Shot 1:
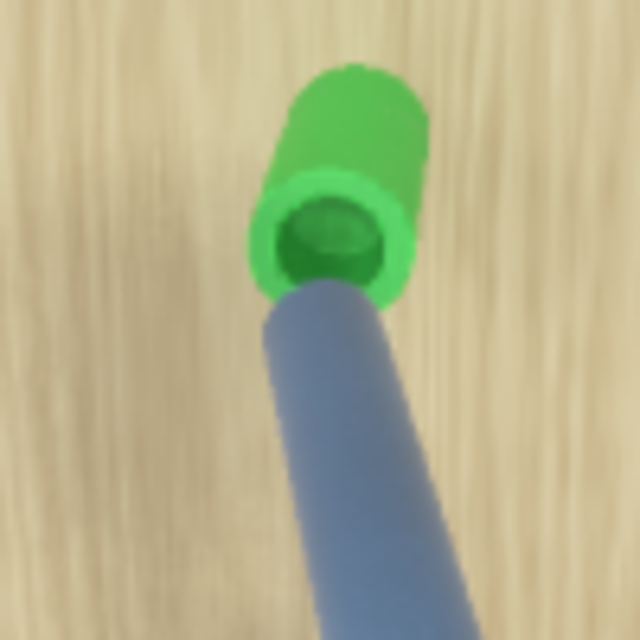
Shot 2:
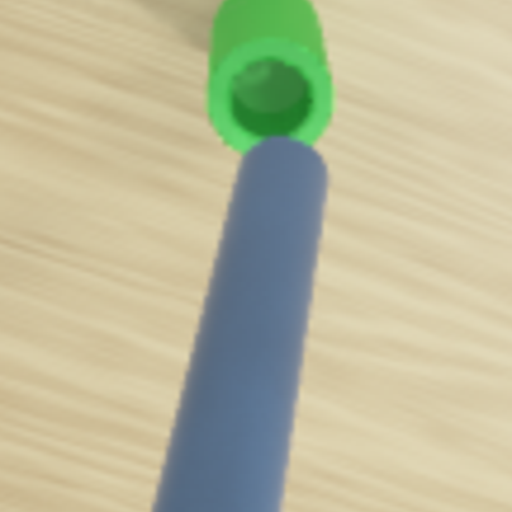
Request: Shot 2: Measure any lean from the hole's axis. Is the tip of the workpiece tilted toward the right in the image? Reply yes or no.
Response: yes
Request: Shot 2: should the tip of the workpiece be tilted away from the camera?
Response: yes
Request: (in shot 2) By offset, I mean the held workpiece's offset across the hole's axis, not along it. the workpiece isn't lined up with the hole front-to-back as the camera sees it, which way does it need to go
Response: forward, toward the camera
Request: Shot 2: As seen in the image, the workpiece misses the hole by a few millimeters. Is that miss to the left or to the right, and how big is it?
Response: To the right, 1.1 mm
